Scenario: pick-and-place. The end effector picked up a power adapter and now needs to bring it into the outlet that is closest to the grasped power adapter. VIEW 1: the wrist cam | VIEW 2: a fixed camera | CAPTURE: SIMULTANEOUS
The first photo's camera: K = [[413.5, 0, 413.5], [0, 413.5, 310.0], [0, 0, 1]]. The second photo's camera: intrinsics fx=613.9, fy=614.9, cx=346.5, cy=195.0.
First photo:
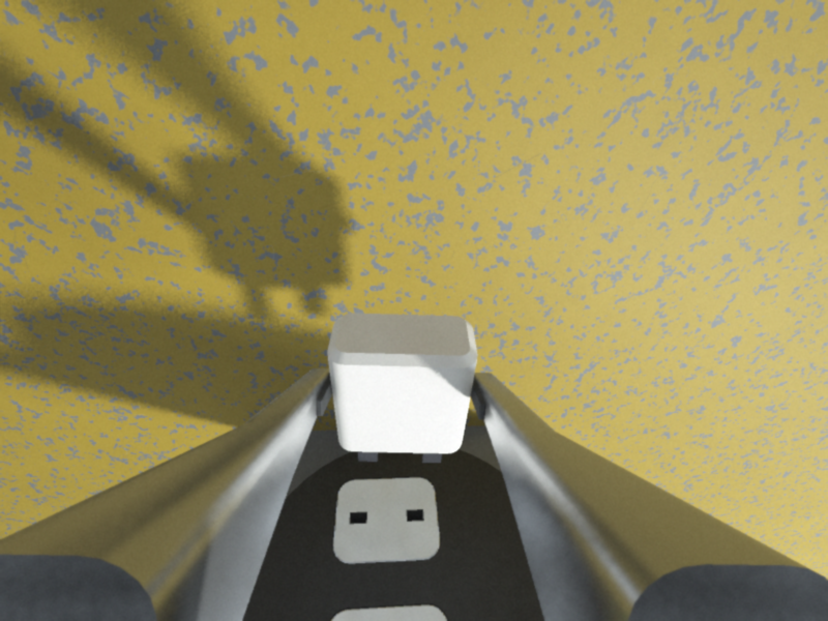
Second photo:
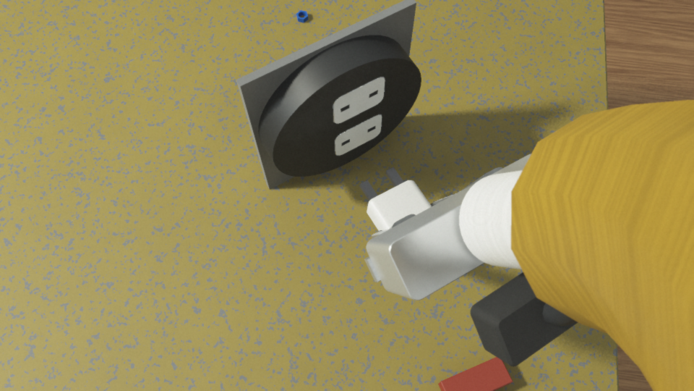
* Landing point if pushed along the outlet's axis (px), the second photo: [353, 142]
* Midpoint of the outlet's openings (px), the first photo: [386, 516]
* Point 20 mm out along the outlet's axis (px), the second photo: [373, 156]
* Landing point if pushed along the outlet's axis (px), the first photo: [398, 502]
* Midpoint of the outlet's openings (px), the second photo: [358, 135]
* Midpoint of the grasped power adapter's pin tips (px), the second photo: [376, 176]
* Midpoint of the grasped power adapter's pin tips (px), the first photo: [399, 457]
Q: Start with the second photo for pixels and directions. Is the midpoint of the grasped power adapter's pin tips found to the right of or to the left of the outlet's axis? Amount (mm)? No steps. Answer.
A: 6 mm left
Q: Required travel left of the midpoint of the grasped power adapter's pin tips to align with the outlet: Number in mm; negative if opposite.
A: -6
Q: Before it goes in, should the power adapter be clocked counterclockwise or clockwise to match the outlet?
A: counterclockwise
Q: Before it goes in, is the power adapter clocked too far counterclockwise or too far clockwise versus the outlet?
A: clockwise
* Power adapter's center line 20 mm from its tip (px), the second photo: [391, 198]
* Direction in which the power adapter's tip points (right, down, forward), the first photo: [-0.04, 0.78, 0.63]
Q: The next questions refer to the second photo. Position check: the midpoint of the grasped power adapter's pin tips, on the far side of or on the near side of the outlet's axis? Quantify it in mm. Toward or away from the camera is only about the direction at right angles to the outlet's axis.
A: 4 mm to the far side
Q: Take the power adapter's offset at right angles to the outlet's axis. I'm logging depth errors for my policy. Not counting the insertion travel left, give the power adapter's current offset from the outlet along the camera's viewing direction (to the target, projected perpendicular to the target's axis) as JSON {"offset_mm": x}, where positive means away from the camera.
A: {"offset_mm": 4}
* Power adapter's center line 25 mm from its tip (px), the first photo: [401, 412]
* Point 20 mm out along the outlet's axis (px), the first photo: [386, 490]
